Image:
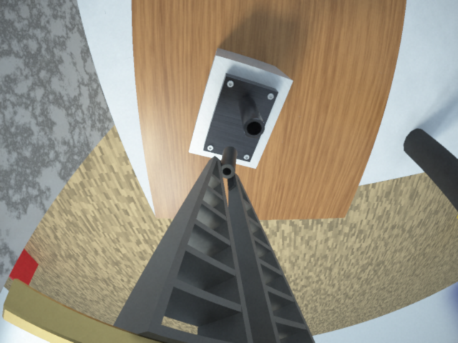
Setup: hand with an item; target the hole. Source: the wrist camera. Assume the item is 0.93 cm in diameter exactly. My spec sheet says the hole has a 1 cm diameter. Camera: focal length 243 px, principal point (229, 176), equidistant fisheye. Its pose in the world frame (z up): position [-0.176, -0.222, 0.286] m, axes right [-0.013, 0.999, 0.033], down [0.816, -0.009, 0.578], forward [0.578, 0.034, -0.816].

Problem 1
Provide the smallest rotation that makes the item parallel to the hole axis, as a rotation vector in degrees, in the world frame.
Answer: [-6, 5, 0]
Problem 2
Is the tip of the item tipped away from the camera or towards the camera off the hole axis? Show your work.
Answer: If it were straight, the item would be seen about 30° from end-on
It's seen about 25° from end-on
Its rear end leans 30 - 25 = 5° towards the camera, so its tip points away from the camera
=> Away
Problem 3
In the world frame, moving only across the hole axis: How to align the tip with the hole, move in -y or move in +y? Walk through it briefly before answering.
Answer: Move right ≈ 18.1 mm, along [-0.19, 0.98, 0.00]
Move away from the camera ≈ -10.6 mm, along [0.98, 0.19, 0.00]
y: 18.1 × 0.98 + -10.6 × 0.19 = 15.7 mm
=> +y
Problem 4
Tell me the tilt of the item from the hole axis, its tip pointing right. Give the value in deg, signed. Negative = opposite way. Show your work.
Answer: Tip at (230, 152)
20 mm back along its center line: (227, 167)
If it were straight, that would be at (231, 169)
The difference has a component of 3.1 px left
At about 1.73 px/mm, that's 3.1 / 1.73 = 1.8 mm
Its rear end leans asin(1.8 / 20) = 5° that way, so its tip points right
=> 5
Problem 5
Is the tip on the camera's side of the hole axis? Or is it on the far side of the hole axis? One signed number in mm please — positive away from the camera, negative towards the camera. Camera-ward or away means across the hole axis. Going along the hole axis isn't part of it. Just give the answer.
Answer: 10.6
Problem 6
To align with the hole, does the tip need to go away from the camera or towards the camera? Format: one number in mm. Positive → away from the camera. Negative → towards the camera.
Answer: -10.6
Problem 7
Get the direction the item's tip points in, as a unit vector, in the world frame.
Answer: [0.09, 0.11, -0.99]
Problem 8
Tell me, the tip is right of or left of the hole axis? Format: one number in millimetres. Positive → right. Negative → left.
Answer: -18.1
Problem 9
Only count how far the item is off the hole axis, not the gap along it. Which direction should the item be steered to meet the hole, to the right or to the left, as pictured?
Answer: It should be steered to the right.
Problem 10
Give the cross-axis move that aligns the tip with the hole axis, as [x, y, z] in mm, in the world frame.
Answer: [-13.9, 15.8, 0.0]
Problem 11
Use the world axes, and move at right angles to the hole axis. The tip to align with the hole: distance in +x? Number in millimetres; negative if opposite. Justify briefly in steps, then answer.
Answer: Move right ≈ 18.1 mm, along [-0.19, 0.98, 0.00]
Move away from the camera ≈ -10.6 mm, along [0.98, 0.19, 0.00]
x: 18.1 × -0.19 + -10.6 × 0.98 = -13.8 mm
=> -13.8
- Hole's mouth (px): (254, 128)
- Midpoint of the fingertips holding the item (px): (224, 168)
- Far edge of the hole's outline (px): (255, 135)
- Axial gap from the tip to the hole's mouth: 7.8 mm
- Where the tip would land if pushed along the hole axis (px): (229, 147)
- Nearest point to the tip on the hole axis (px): (255, 133)
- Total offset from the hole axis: 21.0 mm
